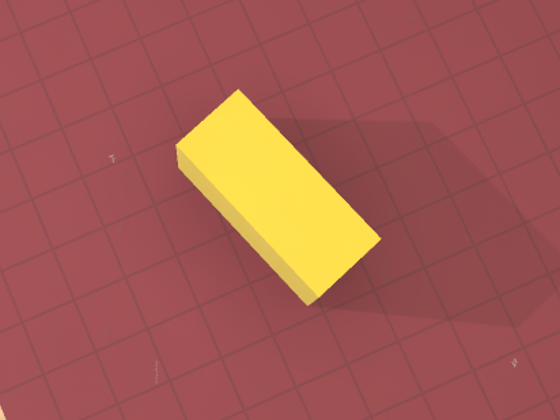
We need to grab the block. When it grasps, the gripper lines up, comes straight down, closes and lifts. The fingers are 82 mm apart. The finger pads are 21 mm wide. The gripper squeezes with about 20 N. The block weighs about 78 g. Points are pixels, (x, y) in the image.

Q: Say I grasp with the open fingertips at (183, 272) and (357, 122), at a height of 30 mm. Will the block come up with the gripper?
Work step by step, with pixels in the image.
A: Way in: clear.
The fingers overlap it by 12 mm from their tips.
Width at the pads: 29 mm
Once gripped, the pads press on it head-on.
Weight: about 78 g
Center of mass: (274, 201), 1 mm horizontally from the middle of where it's gripped
The pads can hold that.
Answer: Yes.
